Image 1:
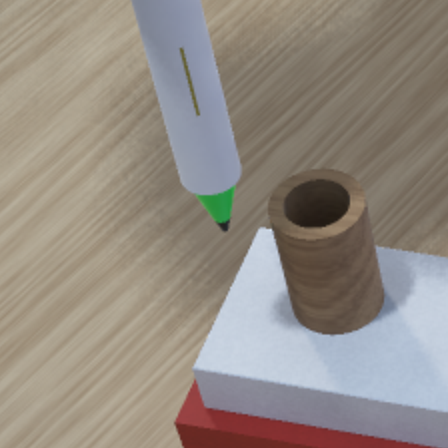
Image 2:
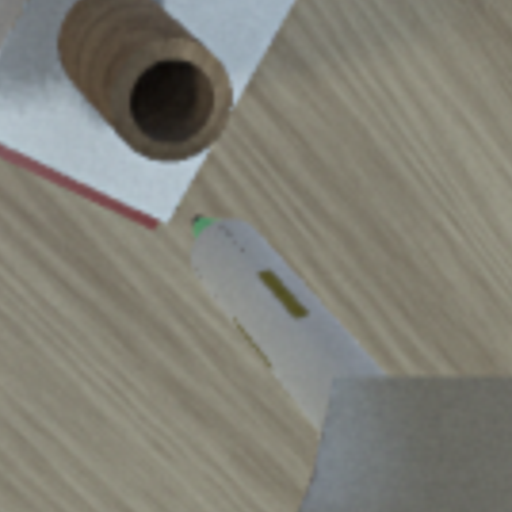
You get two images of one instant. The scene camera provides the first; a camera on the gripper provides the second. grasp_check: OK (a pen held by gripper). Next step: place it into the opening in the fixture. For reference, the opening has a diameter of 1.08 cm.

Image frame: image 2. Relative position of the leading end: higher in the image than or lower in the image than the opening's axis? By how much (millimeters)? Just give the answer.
Lower, 15.1 mm

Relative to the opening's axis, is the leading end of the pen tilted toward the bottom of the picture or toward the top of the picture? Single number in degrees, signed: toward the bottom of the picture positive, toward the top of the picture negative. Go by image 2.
+1

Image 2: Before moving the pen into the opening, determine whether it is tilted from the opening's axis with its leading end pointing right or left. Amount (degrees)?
Right, 1°

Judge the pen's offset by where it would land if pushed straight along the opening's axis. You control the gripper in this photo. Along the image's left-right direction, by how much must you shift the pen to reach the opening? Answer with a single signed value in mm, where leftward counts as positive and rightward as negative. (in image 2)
+0.9 mm

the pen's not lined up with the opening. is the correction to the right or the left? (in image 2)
to the left
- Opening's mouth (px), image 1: [316, 203]
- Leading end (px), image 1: [225, 229]
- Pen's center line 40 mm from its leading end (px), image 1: [176, 39]
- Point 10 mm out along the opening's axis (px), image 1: [307, 160]
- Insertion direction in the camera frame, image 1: [0.00, 0.63, 0.78]
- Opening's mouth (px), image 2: [172, 101]
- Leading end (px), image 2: [196, 218]
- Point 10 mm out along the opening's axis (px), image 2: [198, 128]
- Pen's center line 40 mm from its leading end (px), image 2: [304, 345]
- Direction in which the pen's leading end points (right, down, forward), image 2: [-0.44, -0.49, 0.75]
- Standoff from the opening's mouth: 1.7 mm
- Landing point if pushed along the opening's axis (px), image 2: [192, 214]
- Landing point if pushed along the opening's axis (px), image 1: [227, 236]

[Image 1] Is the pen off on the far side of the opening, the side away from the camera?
No

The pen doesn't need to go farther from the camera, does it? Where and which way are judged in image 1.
Yes, it does.
